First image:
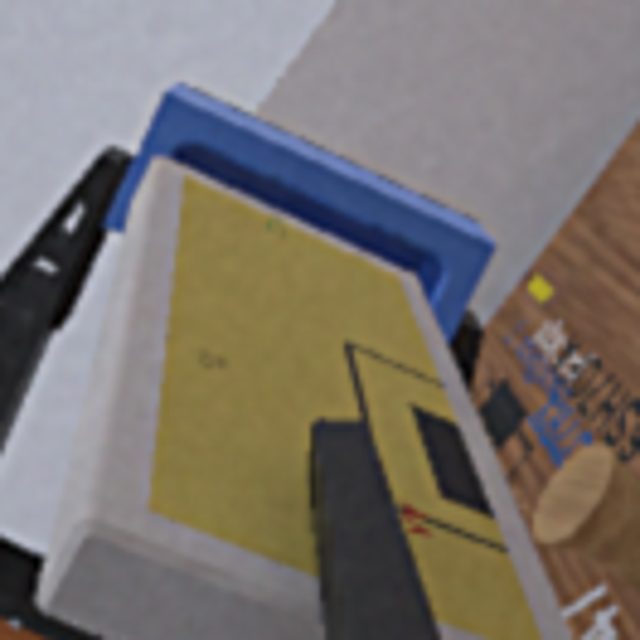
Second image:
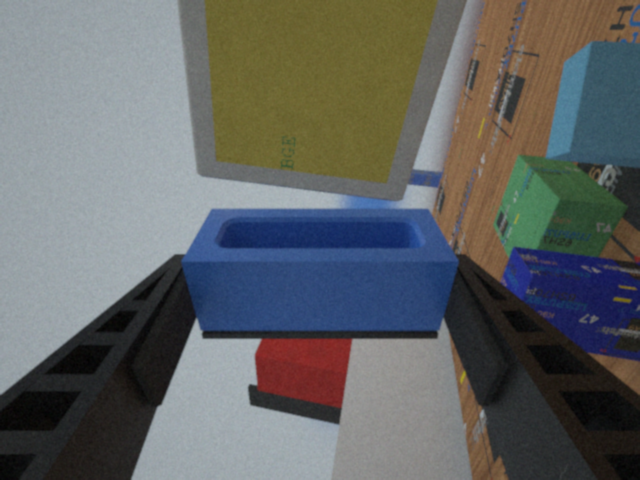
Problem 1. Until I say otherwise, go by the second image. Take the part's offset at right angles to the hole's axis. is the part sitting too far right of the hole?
no
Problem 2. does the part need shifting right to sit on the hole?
yes
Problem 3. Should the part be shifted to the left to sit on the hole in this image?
No
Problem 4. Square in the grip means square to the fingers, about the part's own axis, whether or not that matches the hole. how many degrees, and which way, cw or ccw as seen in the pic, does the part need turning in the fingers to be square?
24° ccw
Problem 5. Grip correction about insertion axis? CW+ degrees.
-24°
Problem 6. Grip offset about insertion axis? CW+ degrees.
+24°
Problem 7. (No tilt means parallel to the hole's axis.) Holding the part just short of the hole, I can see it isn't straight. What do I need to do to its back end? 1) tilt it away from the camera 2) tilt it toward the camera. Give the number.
1
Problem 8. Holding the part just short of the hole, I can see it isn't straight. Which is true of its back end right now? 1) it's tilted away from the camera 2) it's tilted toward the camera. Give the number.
2
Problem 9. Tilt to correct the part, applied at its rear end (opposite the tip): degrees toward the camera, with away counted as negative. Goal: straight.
-6°
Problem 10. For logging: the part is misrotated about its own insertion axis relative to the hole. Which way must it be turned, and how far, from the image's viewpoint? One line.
counterclockwise 2 degrees
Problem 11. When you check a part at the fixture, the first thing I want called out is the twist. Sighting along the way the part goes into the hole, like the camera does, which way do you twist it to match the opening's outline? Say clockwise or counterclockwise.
counterclockwise
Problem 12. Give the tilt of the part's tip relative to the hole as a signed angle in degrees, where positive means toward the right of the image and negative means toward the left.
-7°
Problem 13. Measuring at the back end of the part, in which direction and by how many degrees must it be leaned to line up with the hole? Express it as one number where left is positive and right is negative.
+7°
